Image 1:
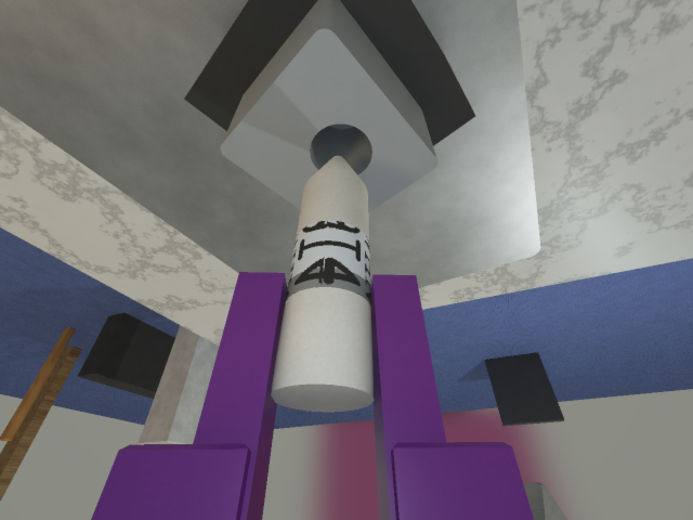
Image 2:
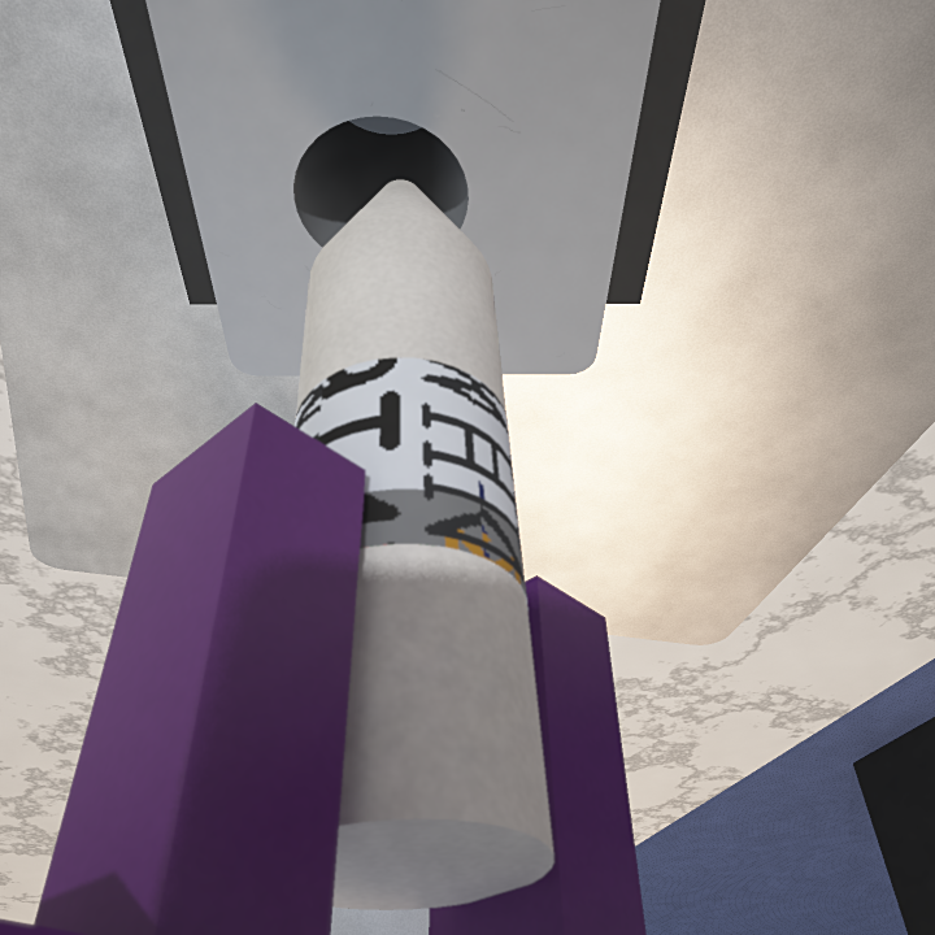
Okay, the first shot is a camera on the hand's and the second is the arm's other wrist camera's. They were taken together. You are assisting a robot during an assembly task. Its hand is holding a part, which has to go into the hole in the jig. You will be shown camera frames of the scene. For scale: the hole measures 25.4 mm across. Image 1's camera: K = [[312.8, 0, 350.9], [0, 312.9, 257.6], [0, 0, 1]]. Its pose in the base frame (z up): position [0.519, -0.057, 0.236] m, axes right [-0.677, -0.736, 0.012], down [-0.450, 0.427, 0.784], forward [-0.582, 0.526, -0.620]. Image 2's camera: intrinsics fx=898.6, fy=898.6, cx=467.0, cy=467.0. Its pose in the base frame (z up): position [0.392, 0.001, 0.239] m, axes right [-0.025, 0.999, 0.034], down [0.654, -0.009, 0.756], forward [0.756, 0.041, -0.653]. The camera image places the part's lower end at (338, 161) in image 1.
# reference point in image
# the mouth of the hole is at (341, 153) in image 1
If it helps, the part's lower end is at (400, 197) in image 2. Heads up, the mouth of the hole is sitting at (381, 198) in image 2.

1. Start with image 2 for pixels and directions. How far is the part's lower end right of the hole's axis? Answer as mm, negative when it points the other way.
2.8

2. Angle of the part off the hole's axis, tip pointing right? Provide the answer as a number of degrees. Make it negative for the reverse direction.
-1

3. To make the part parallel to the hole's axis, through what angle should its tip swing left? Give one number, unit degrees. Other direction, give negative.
-1

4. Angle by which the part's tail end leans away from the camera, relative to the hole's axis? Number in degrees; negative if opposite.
1

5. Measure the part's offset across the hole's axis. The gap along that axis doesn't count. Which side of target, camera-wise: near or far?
Near.

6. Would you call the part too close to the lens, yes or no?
Yes
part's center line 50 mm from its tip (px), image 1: (331, 256)
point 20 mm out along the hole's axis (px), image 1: (340, 185)
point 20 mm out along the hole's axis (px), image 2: (377, 284)
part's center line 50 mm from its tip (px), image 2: (402, 463)
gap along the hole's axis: 1.6 mm
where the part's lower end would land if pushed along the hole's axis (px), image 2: (401, 191)
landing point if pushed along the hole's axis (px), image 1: (338, 159)
